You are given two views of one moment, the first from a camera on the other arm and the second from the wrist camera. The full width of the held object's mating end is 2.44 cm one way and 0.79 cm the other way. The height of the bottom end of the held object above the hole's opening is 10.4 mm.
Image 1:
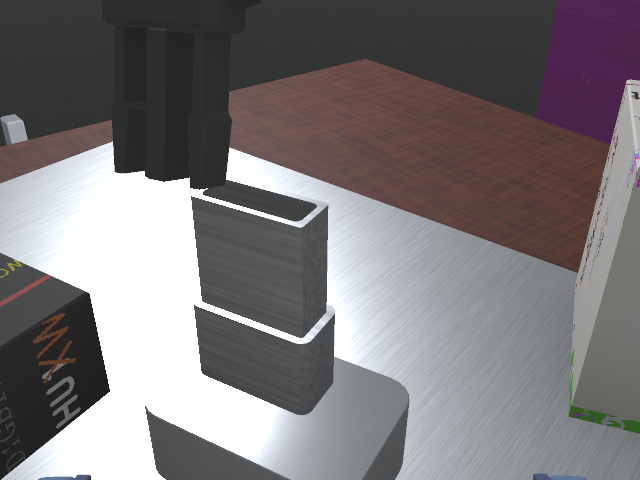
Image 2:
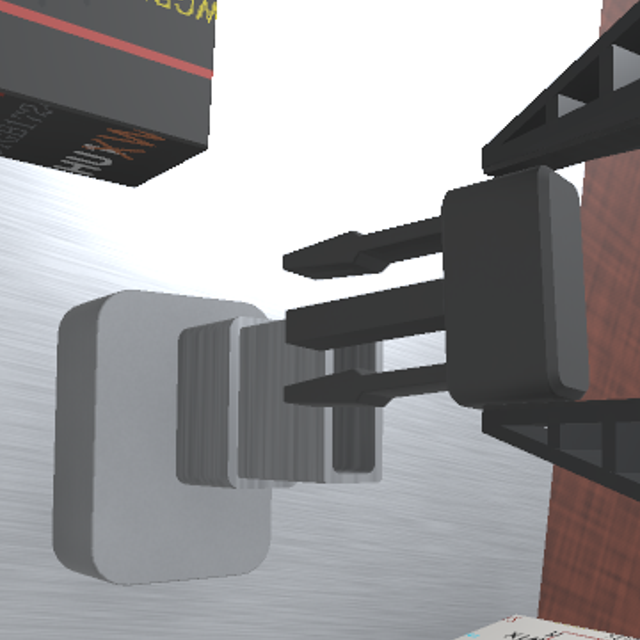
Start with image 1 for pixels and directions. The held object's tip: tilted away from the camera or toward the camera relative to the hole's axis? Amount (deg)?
toward, 15.7°

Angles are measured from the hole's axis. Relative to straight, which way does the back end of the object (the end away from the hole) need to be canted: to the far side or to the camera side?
Camera side
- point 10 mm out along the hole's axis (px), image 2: (391, 395)

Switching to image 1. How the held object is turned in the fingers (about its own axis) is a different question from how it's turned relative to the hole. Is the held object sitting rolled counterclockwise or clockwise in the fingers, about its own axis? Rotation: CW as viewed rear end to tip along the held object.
clockwise
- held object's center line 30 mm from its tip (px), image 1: (172, 16)
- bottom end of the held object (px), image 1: (169, 178)
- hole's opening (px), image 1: (258, 199)

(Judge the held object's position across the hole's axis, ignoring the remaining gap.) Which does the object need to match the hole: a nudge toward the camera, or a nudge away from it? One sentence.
It needs a nudge away from the camera.

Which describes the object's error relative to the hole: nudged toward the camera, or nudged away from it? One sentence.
It's nudged toward the camera.
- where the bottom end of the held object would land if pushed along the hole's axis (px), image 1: (174, 224)
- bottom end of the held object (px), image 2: (300, 331)
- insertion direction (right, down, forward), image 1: [-0.01, 0.85, 0.52]
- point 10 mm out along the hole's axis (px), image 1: (256, 157)
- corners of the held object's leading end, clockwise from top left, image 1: (113, 172), (142, 168), (226, 184), (198, 189)
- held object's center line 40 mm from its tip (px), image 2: (547, 285)
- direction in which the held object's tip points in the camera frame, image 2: [-0.82, 0.11, 0.56]
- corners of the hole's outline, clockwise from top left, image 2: (333, 320), (376, 325), (374, 473), (332, 474)
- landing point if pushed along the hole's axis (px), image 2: (264, 337)
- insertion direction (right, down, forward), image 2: [-0.62, 0.04, 0.78]
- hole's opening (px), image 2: (354, 397)

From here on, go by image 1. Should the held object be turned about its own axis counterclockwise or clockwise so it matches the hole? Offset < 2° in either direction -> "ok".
counterclockwise

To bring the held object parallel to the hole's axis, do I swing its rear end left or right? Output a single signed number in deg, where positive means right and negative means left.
-6.7

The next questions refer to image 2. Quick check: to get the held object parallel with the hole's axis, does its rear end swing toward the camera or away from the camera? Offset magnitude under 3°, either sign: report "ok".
toward

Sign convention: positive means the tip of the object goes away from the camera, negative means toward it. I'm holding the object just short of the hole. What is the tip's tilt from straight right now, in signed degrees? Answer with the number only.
-16.9
